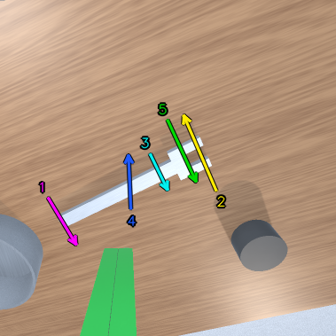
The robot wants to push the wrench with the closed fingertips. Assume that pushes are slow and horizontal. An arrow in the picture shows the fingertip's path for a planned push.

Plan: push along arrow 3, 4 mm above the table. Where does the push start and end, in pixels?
From [150, 154] to [167, 189]

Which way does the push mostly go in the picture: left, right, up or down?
down

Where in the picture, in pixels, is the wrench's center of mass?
[134, 185]

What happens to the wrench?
It slides, and turns clockwise by about 20° (seen from above).
